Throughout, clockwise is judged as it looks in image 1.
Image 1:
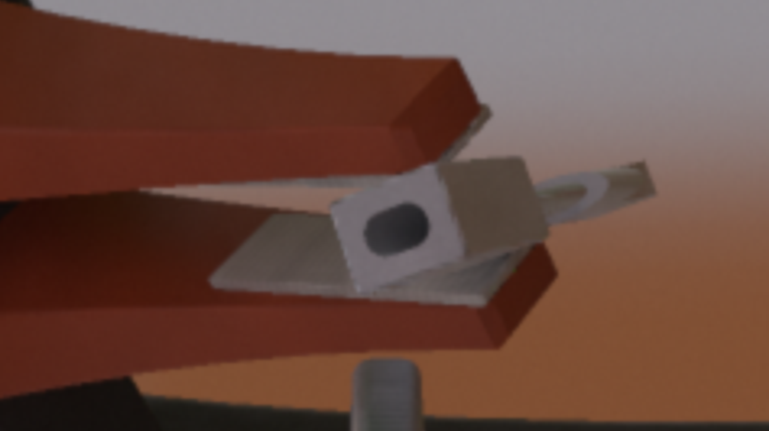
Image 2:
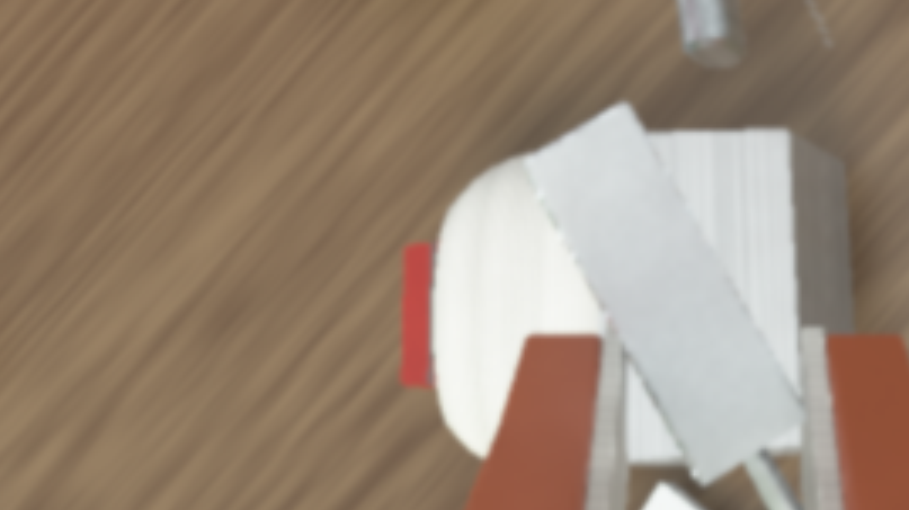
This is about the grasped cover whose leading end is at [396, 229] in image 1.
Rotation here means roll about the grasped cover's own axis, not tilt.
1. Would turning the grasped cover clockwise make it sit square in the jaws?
yes

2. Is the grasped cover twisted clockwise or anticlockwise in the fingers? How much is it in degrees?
anticlockwise, 5.2 degrees
